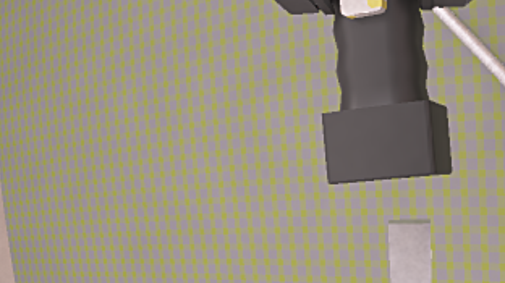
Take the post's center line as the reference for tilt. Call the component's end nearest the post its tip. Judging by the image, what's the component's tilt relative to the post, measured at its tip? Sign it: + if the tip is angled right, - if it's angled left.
3°
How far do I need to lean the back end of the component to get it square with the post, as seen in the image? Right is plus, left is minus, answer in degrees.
3°
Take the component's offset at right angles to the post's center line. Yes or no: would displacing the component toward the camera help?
No
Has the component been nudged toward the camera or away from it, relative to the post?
Toward it
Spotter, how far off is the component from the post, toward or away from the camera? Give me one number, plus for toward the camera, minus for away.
+8.8 mm
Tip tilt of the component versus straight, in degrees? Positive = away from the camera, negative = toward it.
-13°
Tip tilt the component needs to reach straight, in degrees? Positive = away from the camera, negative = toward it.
+13°
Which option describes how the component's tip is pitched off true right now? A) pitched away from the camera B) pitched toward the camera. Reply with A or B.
B
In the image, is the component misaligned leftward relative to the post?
Yes
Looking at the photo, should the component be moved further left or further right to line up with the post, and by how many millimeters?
Further right, 2.5 mm
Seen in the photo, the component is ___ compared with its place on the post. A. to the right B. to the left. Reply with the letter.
B
